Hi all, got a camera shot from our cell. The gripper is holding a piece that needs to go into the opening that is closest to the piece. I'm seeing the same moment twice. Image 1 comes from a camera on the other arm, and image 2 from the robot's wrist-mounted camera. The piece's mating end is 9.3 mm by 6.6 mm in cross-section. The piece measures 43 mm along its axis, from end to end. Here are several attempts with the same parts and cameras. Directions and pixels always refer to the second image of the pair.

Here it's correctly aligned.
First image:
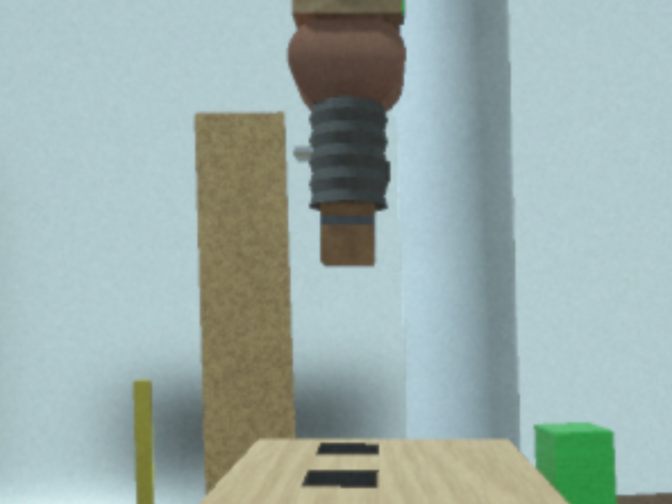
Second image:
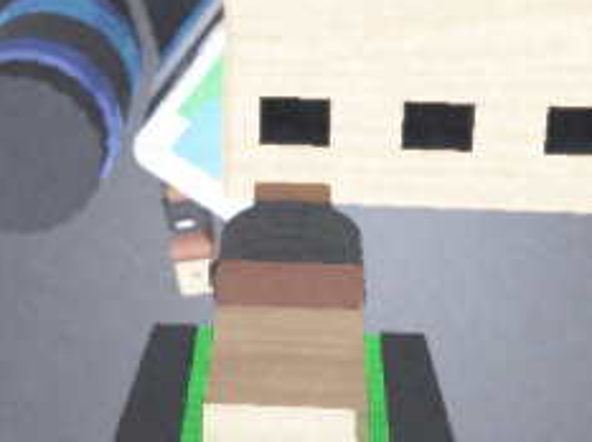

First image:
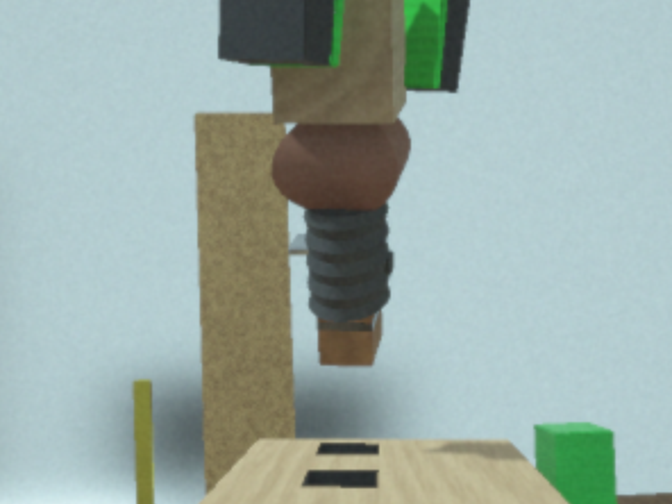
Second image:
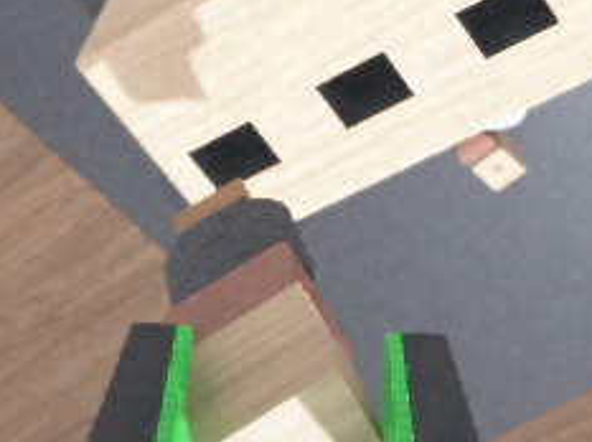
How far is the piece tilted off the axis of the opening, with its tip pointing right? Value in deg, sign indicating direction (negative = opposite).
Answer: -15

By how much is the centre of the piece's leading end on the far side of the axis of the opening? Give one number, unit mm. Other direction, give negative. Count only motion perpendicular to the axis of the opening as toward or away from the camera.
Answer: 0

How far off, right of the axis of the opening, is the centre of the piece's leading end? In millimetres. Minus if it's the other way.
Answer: 0

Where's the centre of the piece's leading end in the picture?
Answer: (219, 216)

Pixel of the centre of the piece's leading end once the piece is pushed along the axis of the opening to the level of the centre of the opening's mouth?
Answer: (232, 155)

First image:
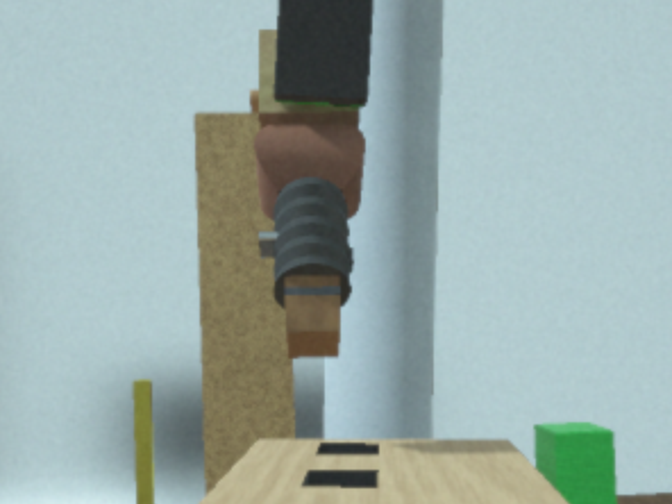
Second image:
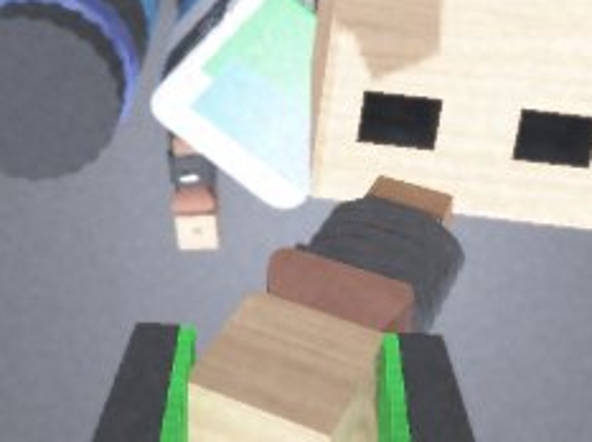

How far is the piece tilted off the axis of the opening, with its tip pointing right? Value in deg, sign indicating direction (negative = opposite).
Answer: 23

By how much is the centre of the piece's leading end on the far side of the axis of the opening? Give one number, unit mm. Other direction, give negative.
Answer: 5

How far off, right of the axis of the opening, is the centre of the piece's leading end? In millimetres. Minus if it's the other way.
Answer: 0

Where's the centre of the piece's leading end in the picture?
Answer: (415, 207)

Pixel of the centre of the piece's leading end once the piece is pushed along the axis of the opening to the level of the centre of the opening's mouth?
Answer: (406, 151)
